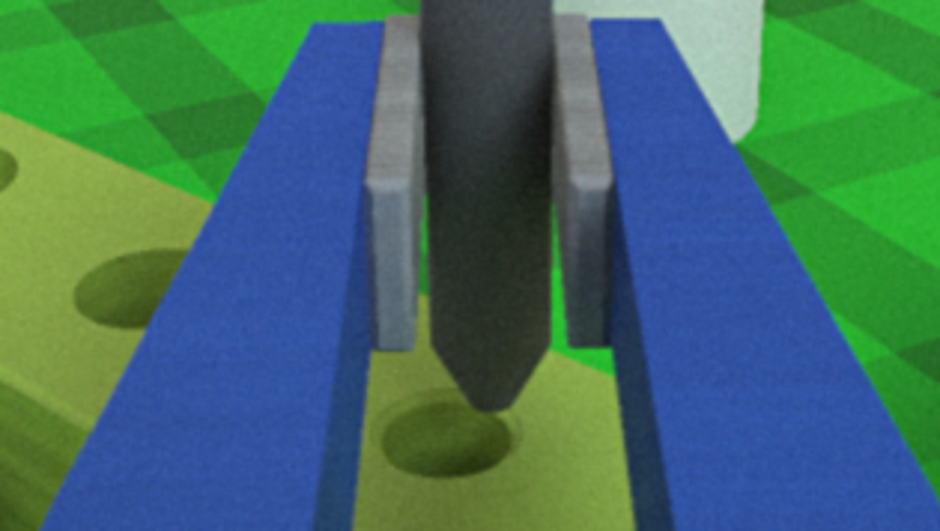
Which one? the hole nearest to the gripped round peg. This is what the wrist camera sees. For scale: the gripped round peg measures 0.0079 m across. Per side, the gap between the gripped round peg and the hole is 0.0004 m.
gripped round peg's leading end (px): (491, 399)
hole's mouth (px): (446, 431)
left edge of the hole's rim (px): (380, 432)
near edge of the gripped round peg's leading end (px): (492, 413)
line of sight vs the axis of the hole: 55°
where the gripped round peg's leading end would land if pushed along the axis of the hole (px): (492, 425)
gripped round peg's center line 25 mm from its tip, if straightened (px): (487, 44)
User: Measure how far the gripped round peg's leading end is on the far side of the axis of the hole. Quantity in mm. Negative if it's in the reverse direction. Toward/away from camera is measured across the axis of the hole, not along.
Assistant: 0.5
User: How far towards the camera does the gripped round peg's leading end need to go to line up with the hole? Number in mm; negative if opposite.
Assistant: 0.5
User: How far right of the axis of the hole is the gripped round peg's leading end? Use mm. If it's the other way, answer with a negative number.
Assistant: 3.0
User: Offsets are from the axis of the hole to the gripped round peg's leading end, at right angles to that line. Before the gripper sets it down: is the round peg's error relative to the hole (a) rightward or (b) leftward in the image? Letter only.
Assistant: a
